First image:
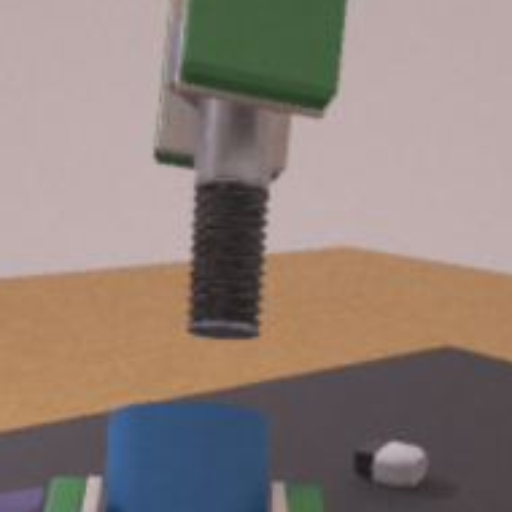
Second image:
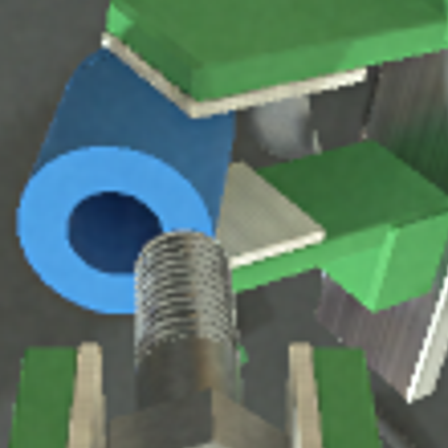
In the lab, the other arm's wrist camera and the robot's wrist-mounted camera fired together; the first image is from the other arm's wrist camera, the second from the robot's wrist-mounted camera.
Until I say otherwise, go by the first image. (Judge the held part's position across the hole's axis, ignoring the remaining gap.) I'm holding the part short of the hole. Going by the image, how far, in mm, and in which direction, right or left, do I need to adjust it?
4.3 mm, left
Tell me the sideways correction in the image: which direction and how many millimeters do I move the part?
Left, 4.3 mm
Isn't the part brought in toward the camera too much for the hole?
Yes
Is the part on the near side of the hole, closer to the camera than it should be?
Yes
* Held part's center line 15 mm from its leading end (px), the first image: (230,217)
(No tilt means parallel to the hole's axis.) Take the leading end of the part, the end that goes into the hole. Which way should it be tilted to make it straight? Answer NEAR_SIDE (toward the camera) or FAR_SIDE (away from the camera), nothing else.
NEAR_SIDE
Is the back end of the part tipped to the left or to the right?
right
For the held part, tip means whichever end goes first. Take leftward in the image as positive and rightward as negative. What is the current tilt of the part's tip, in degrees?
2°
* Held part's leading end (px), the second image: (183,267)
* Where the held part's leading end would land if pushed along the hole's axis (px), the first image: (221,407)
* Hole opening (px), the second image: (115,234)
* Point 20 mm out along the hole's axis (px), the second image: (83,343)
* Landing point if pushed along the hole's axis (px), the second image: (193,217)
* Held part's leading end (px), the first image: (223,333)
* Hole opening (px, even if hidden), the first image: (188,420)
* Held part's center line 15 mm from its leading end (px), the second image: (187,355)
